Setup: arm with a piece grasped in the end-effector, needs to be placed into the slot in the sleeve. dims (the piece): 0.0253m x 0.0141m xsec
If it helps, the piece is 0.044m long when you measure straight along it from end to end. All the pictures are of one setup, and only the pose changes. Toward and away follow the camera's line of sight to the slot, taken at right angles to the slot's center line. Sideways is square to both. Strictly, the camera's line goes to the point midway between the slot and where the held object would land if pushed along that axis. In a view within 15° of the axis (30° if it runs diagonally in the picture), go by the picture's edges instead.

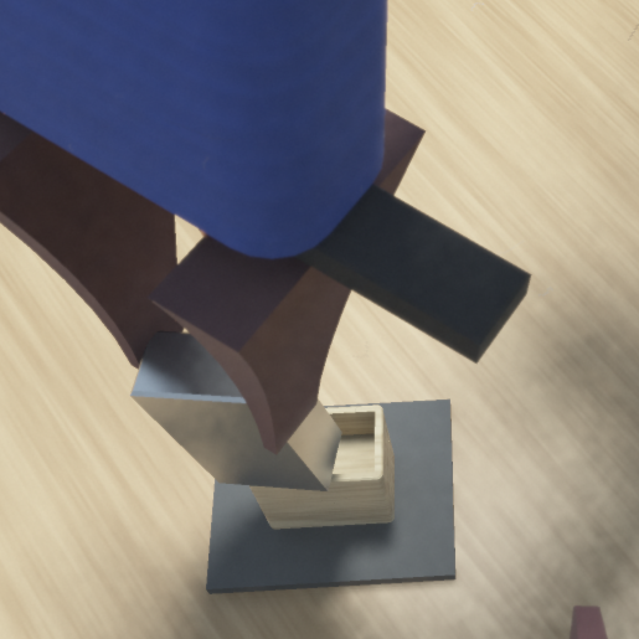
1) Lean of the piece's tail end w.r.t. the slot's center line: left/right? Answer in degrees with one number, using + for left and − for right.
8
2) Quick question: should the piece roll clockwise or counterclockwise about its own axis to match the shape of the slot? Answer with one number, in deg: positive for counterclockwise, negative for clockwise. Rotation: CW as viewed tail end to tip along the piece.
12
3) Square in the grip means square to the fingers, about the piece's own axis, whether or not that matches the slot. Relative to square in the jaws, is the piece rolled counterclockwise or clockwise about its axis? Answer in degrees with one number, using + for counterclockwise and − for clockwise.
23
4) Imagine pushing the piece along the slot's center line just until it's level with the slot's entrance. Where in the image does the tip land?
(285, 466)
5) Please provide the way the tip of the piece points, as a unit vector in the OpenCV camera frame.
[0.15, 0.46, 0.88]

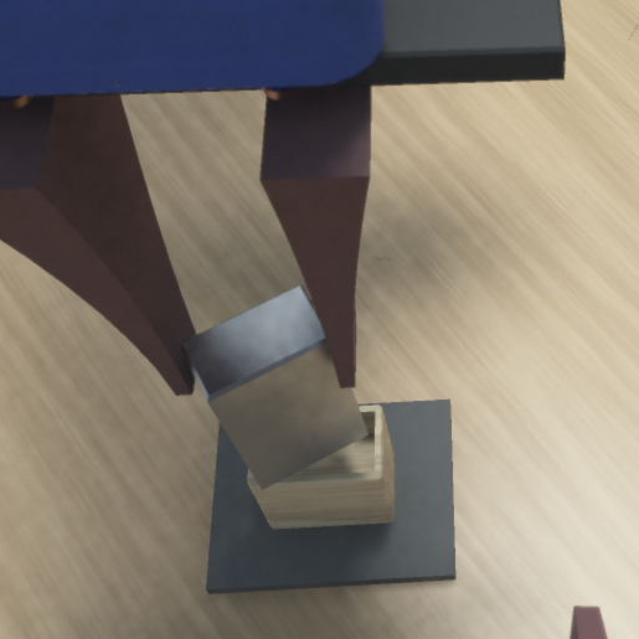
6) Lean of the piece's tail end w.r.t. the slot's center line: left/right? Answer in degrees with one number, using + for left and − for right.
2
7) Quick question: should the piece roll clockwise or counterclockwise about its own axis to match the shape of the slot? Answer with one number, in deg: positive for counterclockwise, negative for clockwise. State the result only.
-27
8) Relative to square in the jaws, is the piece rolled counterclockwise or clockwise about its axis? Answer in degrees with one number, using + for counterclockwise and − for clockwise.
27
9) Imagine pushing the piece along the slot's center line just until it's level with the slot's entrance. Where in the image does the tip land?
(309, 454)
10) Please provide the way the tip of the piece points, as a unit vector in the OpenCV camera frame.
[0.02, 0.45, 0.89]

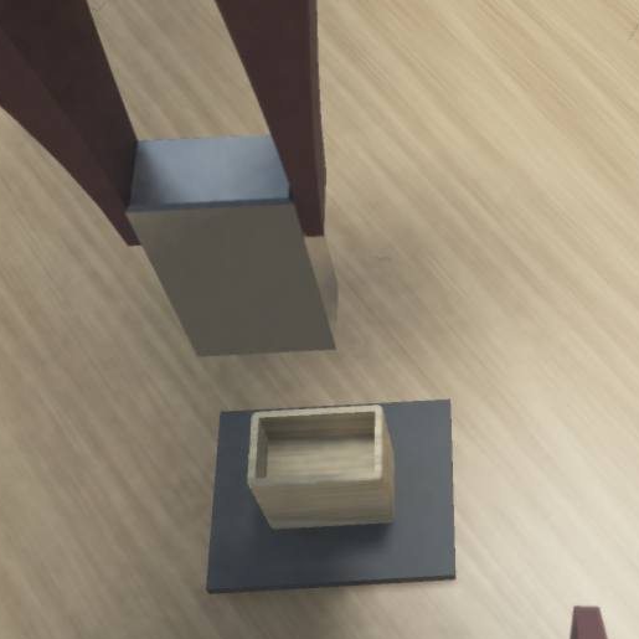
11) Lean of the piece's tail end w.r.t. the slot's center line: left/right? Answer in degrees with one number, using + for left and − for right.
0
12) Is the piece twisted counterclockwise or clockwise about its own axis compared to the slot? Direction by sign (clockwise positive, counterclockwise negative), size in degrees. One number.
0
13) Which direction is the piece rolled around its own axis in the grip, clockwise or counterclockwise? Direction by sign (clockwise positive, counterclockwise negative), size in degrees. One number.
0
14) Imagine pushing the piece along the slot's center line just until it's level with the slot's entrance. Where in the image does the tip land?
(315, 444)
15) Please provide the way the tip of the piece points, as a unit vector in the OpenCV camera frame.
[0.00, 0.49, 0.87]

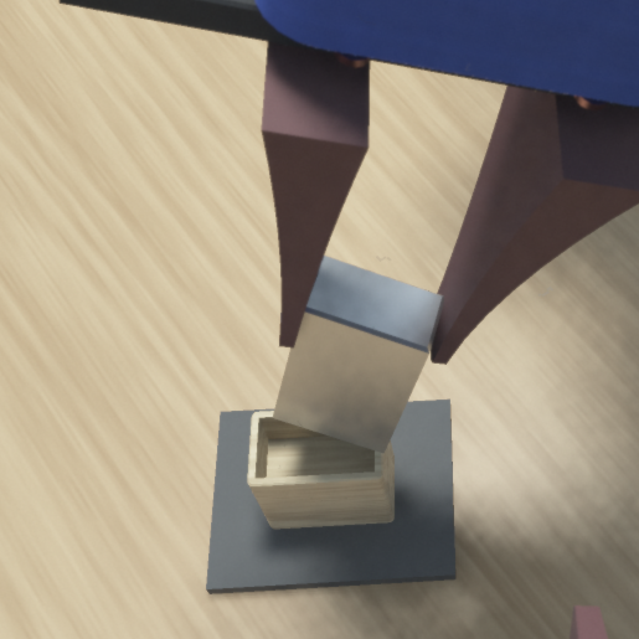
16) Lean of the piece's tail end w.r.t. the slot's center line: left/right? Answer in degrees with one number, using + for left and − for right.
-17
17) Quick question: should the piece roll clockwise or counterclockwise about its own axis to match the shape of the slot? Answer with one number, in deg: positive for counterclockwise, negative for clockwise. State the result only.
15
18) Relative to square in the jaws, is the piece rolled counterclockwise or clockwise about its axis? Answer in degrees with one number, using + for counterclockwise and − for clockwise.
-15
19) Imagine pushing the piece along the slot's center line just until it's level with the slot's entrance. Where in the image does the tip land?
(341, 424)
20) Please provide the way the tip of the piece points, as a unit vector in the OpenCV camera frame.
[-0.31, 0.49, 0.81]

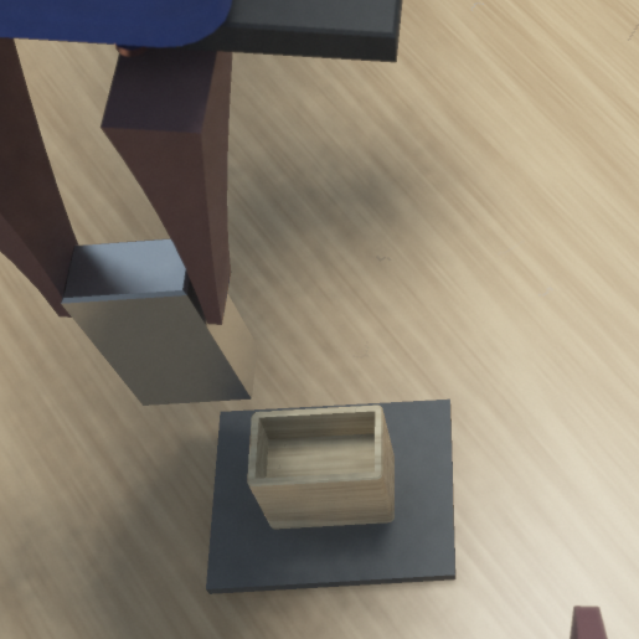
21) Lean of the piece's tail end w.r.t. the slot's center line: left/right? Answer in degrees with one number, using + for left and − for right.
4
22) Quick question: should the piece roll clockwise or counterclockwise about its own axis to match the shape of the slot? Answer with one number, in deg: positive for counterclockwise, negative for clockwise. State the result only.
2
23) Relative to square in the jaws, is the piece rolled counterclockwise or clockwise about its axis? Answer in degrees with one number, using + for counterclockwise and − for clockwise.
2
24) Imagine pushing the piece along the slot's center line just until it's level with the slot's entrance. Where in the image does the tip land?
(203, 379)
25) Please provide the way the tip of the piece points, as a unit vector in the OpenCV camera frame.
[0.08, 0.49, 0.87]

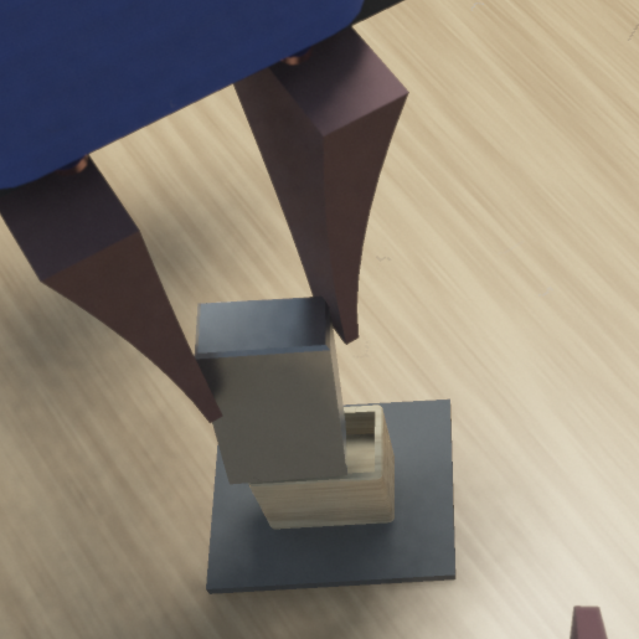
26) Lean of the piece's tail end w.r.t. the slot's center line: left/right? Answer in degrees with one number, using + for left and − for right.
-7
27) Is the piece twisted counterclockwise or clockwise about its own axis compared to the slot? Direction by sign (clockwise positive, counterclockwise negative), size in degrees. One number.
-4
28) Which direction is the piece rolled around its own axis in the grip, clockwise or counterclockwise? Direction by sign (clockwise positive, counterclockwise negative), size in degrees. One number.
28
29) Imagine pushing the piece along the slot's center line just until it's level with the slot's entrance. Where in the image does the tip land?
(290, 459)
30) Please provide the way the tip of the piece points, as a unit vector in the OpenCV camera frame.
[-0.05, 0.62, 0.78]

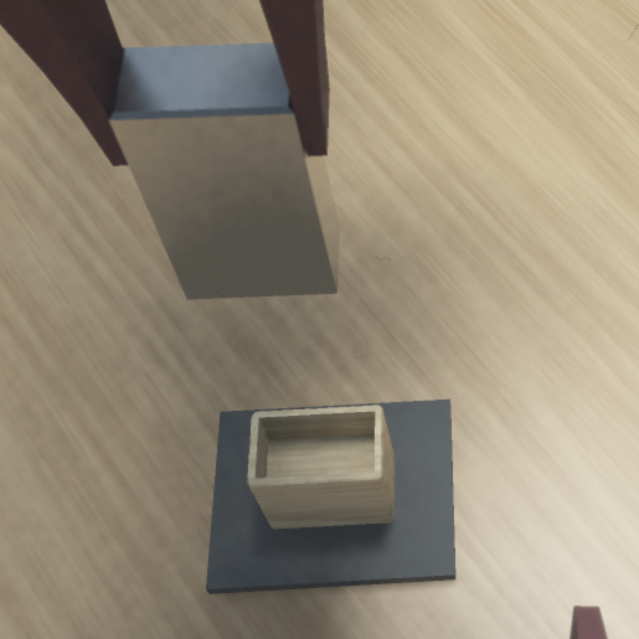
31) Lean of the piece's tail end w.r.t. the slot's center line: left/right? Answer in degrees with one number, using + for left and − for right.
-1
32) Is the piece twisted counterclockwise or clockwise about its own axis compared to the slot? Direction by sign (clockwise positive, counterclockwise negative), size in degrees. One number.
0
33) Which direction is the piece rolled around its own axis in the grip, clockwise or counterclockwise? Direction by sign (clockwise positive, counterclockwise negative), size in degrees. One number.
0
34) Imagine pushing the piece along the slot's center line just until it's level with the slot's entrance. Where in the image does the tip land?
(328, 443)
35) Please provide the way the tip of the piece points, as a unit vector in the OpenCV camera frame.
[-0.01, 0.52, 0.86]

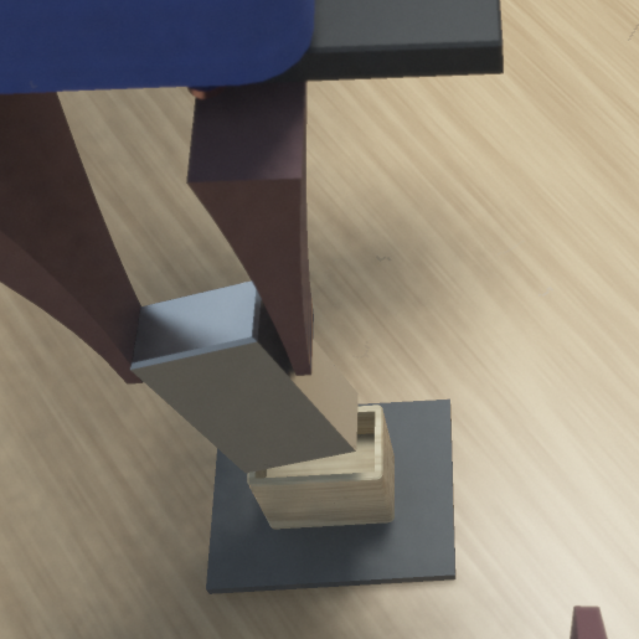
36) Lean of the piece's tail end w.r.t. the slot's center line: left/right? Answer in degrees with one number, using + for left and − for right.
14
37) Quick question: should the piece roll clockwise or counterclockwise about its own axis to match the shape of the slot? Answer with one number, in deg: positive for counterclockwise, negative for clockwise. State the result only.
0
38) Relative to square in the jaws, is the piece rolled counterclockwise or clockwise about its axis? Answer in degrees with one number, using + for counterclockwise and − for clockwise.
-1
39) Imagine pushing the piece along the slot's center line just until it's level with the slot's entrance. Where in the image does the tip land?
(314, 463)
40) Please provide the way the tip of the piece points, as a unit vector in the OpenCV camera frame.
[0.28, 0.50, 0.82]
